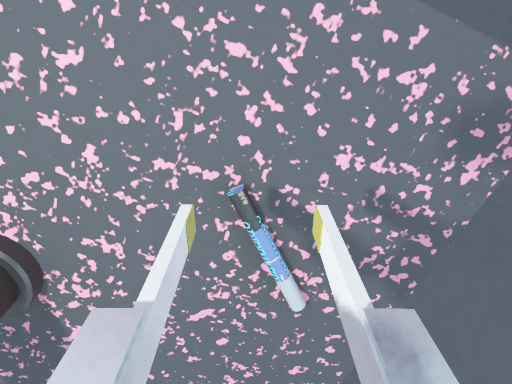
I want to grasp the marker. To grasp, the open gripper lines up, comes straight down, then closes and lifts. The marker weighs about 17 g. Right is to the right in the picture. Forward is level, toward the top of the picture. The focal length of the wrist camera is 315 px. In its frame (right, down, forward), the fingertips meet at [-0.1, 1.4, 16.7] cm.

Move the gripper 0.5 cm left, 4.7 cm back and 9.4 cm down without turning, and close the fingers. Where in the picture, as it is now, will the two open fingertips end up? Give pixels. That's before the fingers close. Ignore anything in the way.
[212, 211] and [284, 211]

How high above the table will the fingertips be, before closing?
0.7 cm

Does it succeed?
Yes.

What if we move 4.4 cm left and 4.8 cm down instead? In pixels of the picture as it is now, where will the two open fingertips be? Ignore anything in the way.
[140, 182] and [235, 182]

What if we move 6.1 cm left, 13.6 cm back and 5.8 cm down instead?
[149, 320] and [221, 320]

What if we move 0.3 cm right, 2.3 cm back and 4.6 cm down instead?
[213, 214] and [304, 214]

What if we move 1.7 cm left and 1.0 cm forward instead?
[160, 200] and [282, 201]

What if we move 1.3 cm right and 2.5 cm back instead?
[221, 256] and [333, 256]

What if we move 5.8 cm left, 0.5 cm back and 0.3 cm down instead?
[91, 223] and [206, 223]

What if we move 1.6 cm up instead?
[189, 234] and [319, 234]

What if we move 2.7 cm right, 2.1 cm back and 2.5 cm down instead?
[246, 227] and [346, 227]
